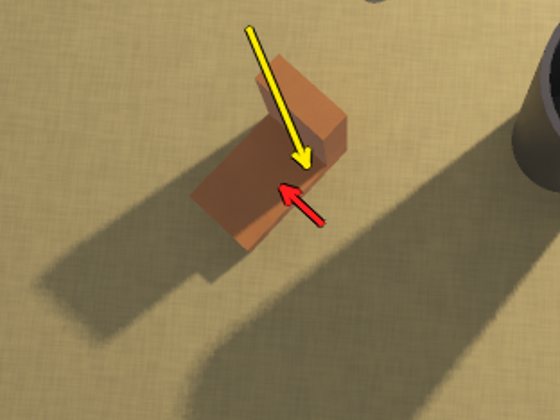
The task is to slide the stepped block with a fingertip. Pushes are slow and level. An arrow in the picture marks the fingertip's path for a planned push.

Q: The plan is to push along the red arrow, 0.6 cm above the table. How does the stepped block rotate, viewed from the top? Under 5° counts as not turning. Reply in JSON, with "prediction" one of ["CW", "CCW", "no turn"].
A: {"prediction": "CW"}
